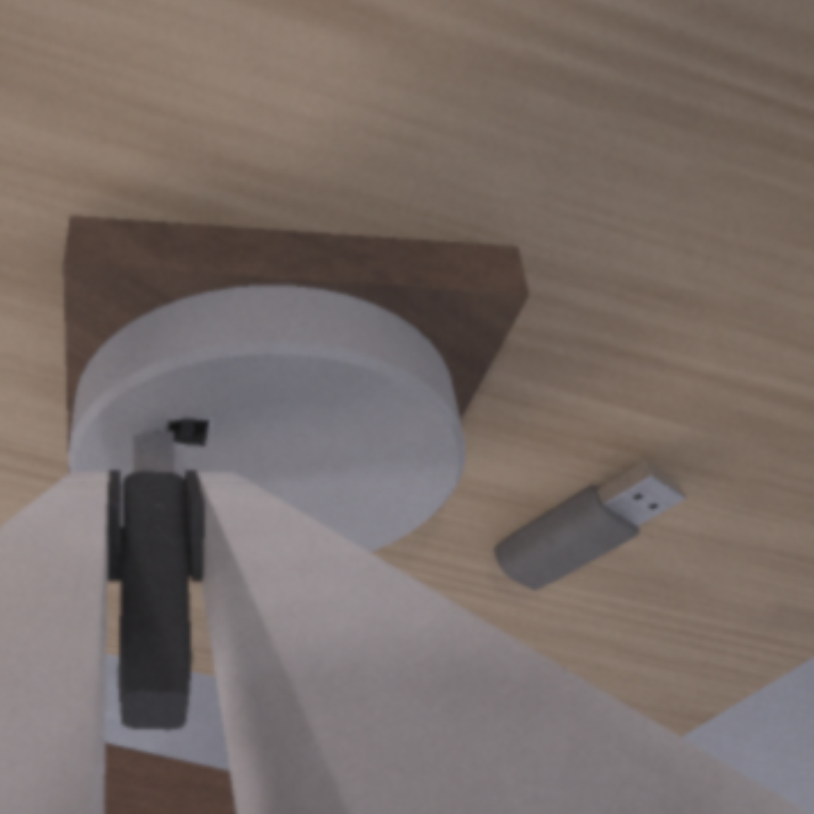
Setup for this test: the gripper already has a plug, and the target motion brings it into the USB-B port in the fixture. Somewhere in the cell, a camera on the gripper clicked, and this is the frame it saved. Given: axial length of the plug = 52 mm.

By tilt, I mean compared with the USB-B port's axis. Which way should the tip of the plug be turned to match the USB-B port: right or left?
Right

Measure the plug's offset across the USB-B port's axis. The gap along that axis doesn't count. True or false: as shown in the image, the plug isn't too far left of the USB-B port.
False

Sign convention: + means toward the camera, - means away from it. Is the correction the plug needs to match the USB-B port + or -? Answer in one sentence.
The correction is +.

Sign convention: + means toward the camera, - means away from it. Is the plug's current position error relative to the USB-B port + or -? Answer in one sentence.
The error is -.

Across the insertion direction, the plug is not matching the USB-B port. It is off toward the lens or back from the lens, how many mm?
Back from the lens, 2 mm.

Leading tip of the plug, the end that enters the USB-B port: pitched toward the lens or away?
Away
